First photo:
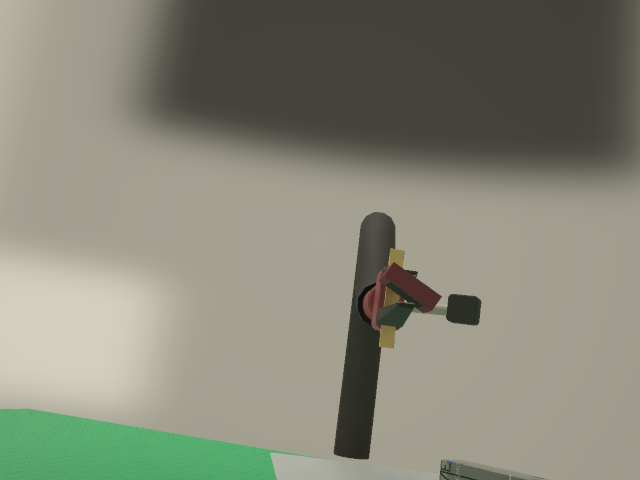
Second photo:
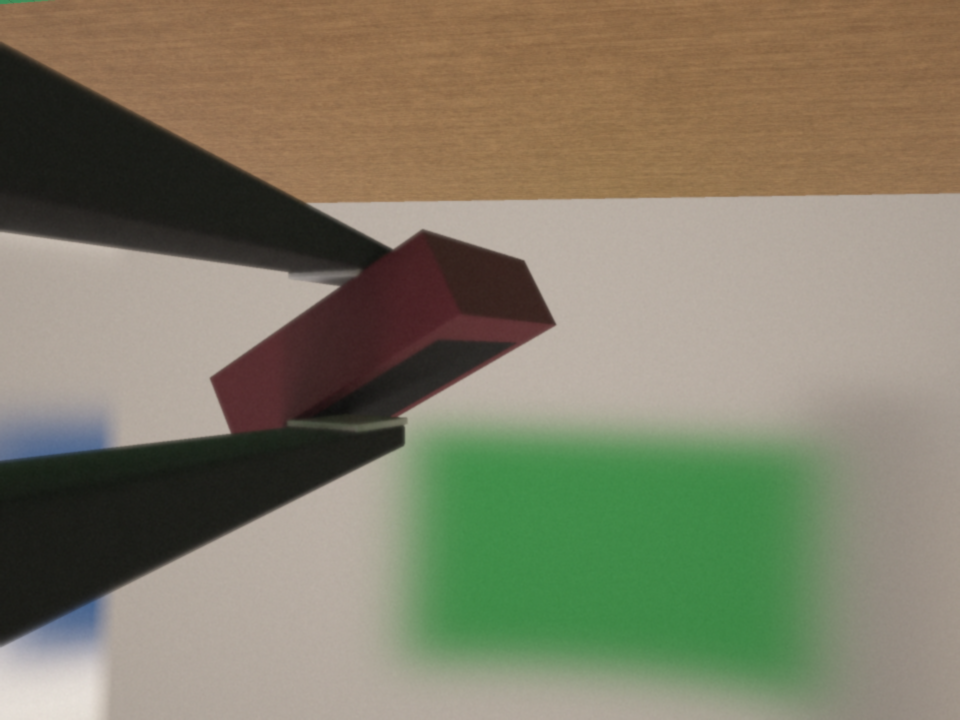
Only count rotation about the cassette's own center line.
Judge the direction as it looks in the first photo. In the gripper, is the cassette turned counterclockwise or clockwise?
Clockwise
